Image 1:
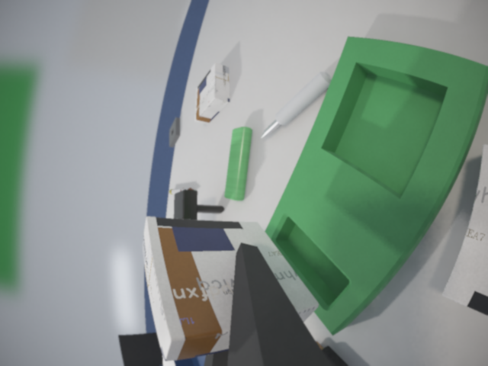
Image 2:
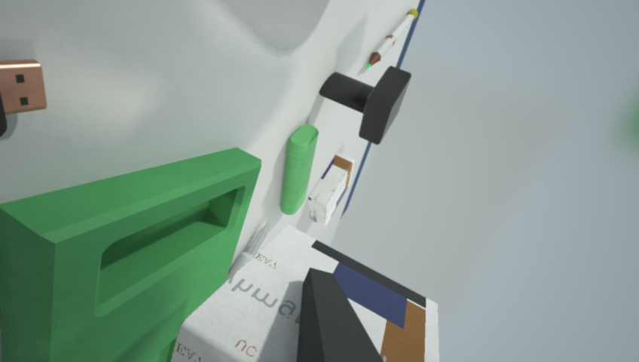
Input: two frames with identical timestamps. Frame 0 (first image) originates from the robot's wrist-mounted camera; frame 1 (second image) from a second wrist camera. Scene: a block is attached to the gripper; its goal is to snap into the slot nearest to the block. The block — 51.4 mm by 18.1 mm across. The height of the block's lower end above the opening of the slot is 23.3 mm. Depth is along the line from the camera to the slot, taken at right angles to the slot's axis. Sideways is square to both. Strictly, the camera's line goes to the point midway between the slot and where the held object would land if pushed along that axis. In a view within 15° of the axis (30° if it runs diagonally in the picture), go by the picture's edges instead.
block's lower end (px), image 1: (275, 272)
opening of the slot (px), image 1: (305, 259)
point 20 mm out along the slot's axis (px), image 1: (276, 264)
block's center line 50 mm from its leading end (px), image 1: (158, 282)
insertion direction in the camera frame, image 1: [0.84, 0.09, 0.54]
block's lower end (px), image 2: (241, 285)
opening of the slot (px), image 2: (186, 238)
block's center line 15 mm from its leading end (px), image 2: (287, 312)
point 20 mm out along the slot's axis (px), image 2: (240, 271)
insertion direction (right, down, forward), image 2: [-0.87, -0.44, 0.23]
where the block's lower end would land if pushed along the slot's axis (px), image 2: (176, 244)
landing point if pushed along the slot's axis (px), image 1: (310, 264)

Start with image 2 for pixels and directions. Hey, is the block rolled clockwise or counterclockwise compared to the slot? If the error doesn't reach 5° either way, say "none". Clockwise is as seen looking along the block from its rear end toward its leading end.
none

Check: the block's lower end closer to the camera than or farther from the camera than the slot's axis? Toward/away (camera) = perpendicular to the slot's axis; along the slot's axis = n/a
closer

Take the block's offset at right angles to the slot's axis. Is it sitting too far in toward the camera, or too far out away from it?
Too far in toward the camera

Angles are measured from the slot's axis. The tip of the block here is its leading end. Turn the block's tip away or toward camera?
away

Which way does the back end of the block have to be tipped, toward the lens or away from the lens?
Toward the lens

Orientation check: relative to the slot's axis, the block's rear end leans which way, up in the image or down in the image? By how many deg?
up, 1°
